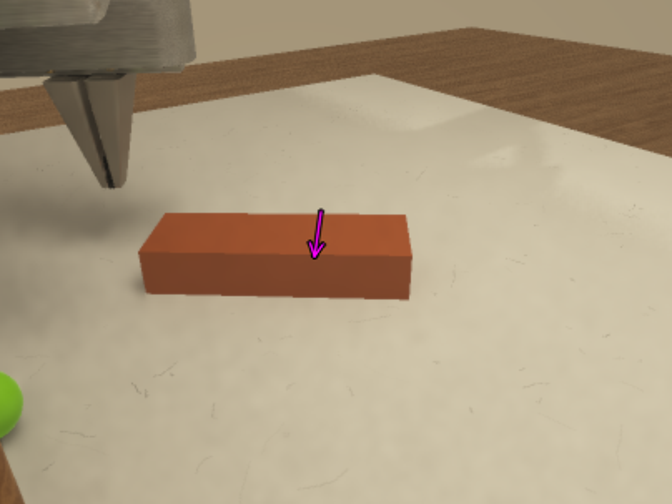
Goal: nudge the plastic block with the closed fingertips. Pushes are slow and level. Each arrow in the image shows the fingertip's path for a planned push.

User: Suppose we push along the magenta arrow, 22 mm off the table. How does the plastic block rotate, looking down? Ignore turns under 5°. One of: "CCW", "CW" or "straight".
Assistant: CW
